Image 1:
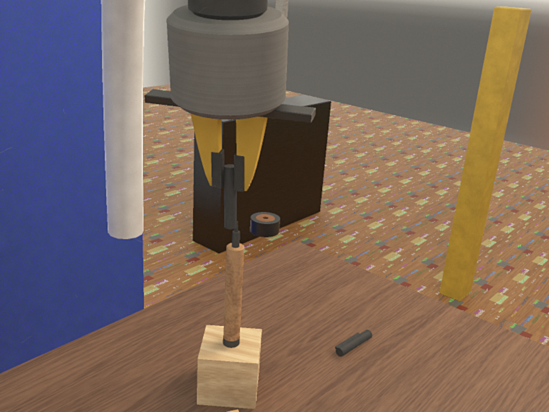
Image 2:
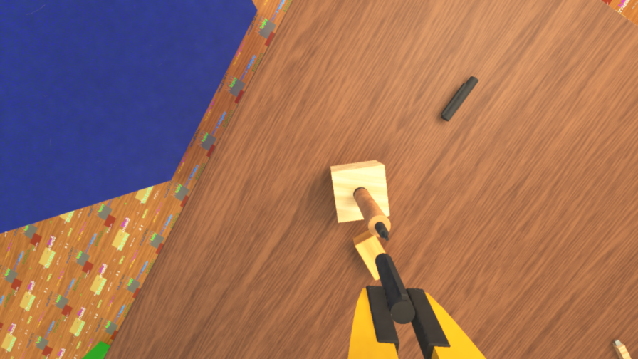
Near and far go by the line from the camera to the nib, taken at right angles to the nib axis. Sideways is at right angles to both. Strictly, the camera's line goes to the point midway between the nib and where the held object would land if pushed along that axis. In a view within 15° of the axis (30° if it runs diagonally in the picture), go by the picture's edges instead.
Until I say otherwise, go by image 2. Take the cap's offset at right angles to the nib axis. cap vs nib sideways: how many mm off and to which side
7 mm, left
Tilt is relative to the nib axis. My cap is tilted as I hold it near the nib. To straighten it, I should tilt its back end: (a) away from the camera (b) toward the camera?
a
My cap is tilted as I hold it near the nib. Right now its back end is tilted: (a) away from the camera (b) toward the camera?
b
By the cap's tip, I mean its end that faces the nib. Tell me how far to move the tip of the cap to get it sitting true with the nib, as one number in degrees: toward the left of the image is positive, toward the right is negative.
2°
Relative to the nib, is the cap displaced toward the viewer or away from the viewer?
Away from the viewer
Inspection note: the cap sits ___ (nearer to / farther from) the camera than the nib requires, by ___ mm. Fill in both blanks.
Farther from, 10 mm
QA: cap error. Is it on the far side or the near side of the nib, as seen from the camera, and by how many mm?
Far side, 10 mm
